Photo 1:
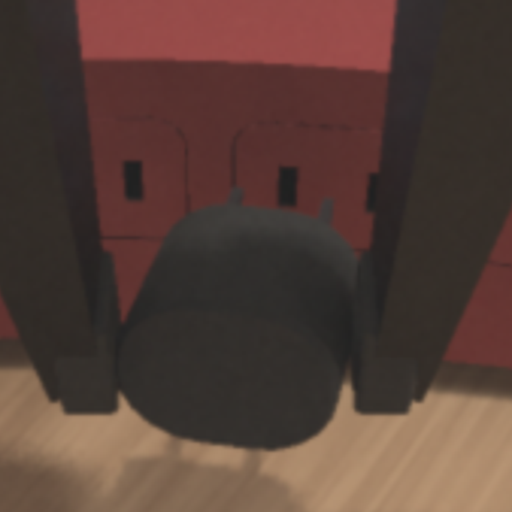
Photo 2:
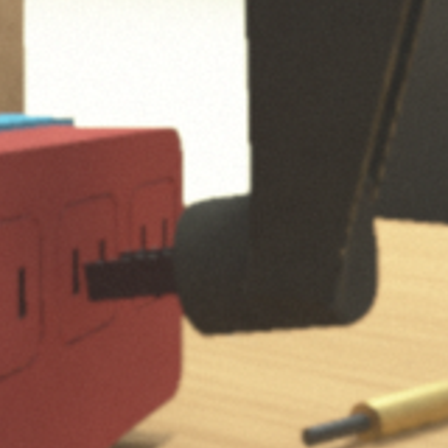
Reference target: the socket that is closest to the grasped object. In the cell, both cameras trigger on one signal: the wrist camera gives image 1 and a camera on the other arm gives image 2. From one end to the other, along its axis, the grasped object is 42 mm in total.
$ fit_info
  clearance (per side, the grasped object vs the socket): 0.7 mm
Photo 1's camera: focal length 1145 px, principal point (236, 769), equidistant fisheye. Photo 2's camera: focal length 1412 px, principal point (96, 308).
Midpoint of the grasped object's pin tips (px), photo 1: (282, 210)
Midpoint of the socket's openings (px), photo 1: (331, 190)
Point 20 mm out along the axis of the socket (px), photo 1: (328, 278)
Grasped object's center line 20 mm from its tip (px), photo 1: (257, 282)
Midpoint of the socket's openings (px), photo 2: (89, 266)
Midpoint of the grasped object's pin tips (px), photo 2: (104, 276)
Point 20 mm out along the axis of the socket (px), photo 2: (205, 272)
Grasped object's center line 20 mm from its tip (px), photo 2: (219, 265)
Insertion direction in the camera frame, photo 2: [-0.94, -0.05, 0.34]
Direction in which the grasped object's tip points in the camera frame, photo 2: [-0.88, 0.08, 0.47]
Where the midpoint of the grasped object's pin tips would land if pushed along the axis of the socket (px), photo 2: (75, 275)
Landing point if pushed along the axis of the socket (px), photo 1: (284, 189)
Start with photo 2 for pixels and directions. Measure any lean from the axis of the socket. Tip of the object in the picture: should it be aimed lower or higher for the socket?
higher
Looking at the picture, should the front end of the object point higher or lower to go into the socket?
higher
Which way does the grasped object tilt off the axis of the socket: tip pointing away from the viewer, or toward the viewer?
Away
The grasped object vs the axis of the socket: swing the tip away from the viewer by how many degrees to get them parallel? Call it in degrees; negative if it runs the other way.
-8
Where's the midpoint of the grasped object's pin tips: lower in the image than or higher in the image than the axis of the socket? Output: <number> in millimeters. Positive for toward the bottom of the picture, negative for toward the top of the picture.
1.5
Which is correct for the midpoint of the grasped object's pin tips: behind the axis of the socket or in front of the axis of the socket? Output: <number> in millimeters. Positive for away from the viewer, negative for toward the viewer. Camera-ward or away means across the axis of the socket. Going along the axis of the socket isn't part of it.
-6.6
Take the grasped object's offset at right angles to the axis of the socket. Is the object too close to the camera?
Yes.
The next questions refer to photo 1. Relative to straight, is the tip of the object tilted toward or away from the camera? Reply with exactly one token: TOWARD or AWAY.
AWAY
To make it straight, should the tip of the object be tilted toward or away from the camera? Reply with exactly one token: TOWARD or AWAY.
TOWARD
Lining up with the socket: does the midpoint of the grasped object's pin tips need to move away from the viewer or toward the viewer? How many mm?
0.4 mm toward
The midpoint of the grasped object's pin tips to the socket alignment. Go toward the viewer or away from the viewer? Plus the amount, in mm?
0.4 mm toward
